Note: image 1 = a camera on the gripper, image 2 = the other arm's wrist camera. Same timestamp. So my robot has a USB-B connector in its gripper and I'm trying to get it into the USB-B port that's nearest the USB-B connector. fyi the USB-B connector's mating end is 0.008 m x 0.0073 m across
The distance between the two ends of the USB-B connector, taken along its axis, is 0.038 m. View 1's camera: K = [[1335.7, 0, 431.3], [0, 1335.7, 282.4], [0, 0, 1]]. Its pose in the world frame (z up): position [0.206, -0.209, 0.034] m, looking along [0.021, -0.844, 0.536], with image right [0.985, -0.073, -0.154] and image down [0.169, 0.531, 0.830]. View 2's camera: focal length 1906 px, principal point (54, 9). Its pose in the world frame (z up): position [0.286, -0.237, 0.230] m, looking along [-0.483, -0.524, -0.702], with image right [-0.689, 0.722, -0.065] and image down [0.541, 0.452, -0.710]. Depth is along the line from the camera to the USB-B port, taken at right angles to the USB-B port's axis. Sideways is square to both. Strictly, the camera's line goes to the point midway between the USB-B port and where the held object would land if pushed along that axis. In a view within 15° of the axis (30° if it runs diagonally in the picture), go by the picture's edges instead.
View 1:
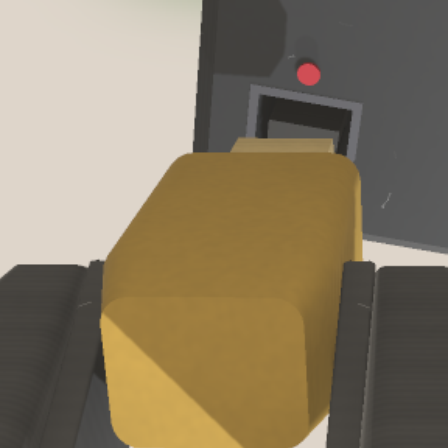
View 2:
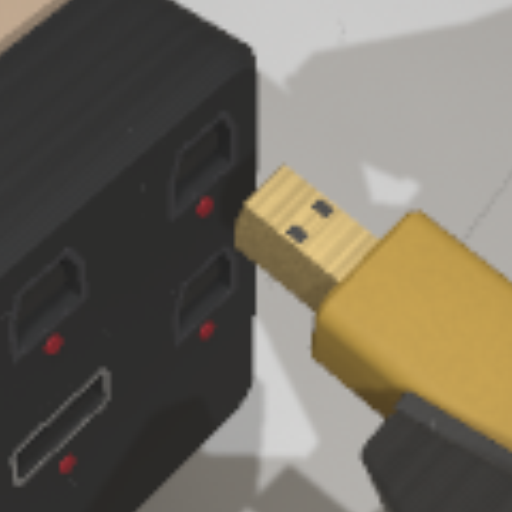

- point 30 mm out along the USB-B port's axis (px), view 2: (462, 330)
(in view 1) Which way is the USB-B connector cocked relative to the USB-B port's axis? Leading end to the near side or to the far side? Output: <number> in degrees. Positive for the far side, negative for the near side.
+10
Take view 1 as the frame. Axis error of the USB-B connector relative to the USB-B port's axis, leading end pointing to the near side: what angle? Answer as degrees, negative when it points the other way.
-10
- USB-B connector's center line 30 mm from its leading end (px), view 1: (227, 323)
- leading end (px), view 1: (288, 178)
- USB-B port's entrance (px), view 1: (301, 140)
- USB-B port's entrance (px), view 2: (202, 162)
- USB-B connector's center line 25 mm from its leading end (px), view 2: (474, 372)
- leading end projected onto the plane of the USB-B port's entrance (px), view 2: (202, 161)
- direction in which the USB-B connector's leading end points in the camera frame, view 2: [-0.71, -0.58, 0.40]
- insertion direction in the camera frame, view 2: [-0.72, -0.45, 0.52]
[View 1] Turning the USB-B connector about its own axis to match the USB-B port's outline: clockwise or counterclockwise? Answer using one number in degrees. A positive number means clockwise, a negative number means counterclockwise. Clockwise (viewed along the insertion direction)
+10
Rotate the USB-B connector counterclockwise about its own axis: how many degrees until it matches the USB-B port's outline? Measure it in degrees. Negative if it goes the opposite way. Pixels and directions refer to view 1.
-10
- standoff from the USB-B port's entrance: 7.3 mm
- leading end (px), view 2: (262, 200)
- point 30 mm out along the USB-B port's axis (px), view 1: (235, 327)
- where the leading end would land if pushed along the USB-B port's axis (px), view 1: (301, 140)
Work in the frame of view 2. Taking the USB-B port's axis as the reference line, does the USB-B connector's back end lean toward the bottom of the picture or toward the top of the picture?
down
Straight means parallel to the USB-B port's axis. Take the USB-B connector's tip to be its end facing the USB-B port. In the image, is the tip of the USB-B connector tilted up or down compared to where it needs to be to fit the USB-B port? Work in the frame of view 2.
up
